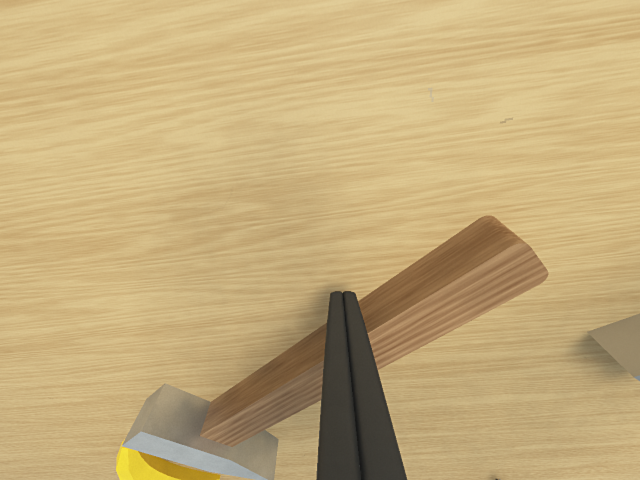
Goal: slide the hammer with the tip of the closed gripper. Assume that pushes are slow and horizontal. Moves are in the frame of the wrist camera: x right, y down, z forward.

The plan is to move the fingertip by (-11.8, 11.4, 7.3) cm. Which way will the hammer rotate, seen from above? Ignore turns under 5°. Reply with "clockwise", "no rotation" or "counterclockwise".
counterclockwise

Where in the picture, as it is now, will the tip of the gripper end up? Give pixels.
(180, 426)
